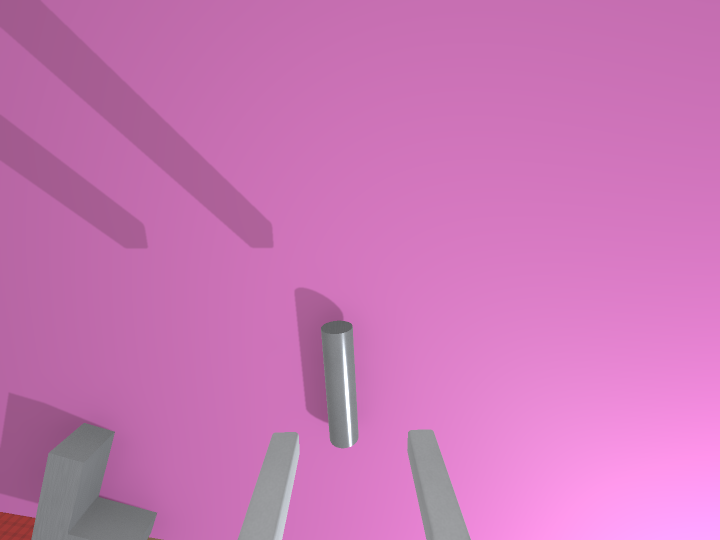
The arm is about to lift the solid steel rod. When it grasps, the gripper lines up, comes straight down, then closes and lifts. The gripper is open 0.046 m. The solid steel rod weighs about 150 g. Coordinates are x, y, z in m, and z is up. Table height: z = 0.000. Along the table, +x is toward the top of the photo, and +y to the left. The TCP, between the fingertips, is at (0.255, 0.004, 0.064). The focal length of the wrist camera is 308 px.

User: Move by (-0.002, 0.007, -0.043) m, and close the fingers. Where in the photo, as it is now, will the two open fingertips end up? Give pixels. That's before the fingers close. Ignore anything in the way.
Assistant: (300, 385) and (381, 384)

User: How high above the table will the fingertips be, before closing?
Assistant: 0.021 m

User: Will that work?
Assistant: No.
